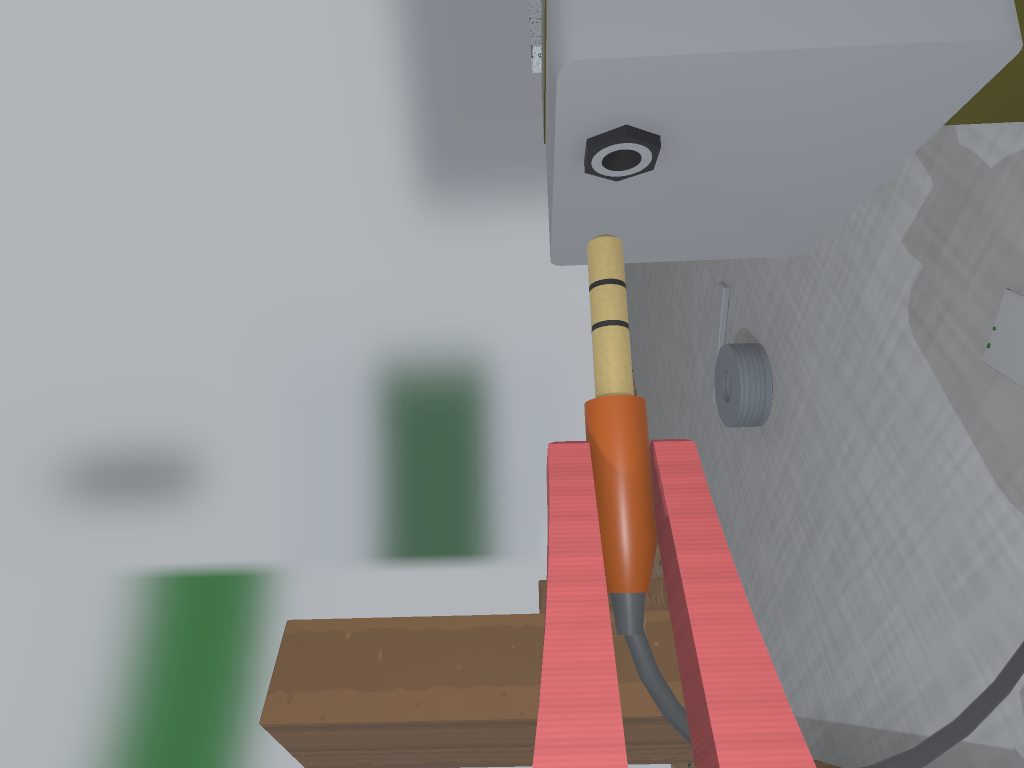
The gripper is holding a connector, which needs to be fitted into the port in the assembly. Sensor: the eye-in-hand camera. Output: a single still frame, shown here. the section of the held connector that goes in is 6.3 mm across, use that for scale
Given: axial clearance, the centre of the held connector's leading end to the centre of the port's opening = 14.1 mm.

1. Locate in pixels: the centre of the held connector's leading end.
(604, 240)
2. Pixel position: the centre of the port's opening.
(621, 160)
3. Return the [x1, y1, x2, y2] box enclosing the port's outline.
[601, 149, 641, 171]
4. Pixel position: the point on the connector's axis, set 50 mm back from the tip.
(623, 526)
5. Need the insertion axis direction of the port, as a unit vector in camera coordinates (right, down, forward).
[-0.03, -0.98, 0.19]
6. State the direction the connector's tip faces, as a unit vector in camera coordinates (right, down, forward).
[-0.02, -0.96, 0.27]
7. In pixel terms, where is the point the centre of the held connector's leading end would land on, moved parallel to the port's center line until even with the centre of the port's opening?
(600, 168)
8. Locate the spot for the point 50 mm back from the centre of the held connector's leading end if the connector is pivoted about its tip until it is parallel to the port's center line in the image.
(620, 526)
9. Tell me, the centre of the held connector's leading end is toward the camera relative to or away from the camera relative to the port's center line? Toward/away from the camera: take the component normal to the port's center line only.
Away
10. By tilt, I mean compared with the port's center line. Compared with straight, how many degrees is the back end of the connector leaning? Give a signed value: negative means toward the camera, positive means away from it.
-5°
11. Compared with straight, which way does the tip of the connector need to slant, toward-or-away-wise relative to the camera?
Toward the camera
